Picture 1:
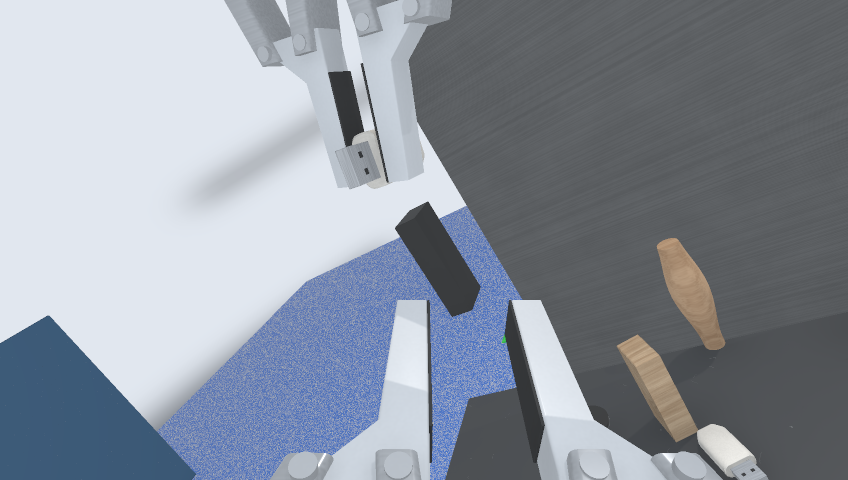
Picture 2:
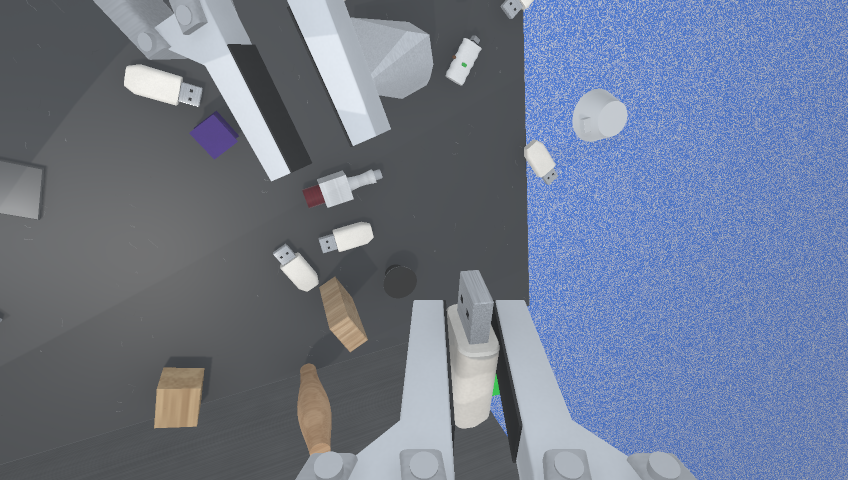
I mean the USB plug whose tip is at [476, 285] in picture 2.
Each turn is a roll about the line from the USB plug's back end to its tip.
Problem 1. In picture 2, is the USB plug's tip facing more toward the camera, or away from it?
Toward
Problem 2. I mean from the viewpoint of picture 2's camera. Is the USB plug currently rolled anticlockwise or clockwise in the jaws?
Anticlockwise
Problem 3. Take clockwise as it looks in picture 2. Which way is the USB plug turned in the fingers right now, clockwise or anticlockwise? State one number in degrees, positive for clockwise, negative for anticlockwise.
-10
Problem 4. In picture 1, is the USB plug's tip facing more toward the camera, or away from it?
Toward
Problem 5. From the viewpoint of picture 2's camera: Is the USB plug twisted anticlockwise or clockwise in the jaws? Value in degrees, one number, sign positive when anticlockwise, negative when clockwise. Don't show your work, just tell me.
+10
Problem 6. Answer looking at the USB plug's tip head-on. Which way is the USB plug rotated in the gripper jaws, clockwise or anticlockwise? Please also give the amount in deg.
Anticlockwise, 10°
